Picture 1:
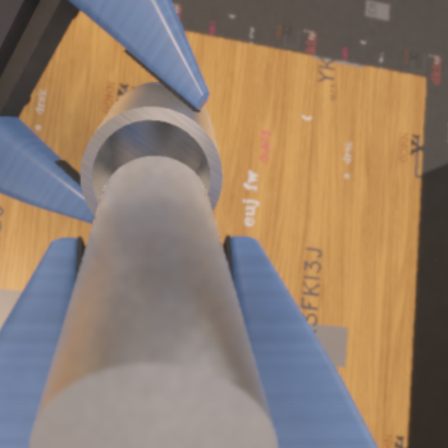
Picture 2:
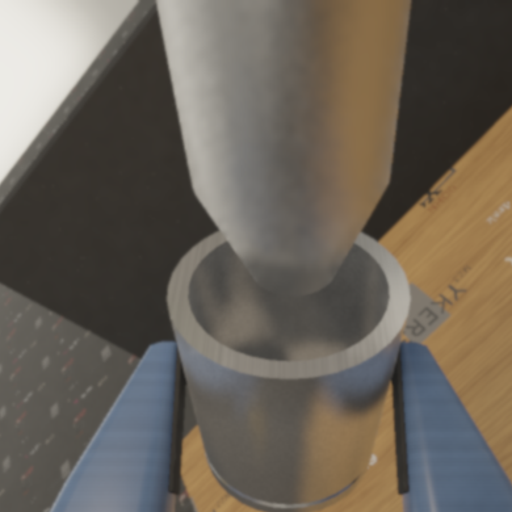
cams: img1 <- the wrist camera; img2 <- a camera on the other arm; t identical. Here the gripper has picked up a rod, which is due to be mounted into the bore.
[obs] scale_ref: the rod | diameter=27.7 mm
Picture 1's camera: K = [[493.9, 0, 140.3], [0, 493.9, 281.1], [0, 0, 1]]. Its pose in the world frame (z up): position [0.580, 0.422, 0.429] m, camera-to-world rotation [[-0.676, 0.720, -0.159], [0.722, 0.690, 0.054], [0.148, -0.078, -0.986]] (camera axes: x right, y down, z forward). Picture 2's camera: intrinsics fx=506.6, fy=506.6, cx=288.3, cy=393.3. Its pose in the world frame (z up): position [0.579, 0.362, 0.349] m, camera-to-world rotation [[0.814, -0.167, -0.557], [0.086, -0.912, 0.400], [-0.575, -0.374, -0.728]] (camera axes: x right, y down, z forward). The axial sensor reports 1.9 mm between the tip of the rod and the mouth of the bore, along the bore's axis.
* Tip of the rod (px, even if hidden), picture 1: (154, 189)
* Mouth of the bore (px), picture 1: (150, 181)
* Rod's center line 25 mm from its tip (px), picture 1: (154, 223)
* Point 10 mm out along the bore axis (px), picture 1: (148, 192)
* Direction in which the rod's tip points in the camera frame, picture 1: [0.03, -0.48, 0.88]
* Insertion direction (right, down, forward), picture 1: [0.08, -0.49, 0.87]
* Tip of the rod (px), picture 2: (294, 268)
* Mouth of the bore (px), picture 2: (288, 285)
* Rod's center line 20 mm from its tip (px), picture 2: (289, 147)
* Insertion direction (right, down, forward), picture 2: [0.00, 0.61, 0.79]
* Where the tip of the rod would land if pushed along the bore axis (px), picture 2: (294, 277)
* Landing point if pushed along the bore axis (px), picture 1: (154, 187)
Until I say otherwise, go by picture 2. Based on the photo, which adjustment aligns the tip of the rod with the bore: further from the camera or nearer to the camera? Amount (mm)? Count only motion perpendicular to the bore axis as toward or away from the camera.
2.1 mm nearer
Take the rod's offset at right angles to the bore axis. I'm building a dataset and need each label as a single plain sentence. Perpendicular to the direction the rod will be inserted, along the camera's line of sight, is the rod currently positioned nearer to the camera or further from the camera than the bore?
It is positioned further from the camera.
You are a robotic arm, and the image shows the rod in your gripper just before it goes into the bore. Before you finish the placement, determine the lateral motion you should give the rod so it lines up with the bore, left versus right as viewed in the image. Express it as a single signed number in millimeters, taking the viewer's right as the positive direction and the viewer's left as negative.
-0.9 mm
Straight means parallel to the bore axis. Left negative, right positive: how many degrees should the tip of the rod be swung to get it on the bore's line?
-2°
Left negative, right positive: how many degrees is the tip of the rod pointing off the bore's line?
2°
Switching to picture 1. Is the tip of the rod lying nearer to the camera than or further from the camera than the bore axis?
Further
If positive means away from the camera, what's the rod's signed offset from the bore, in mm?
+1.7 mm
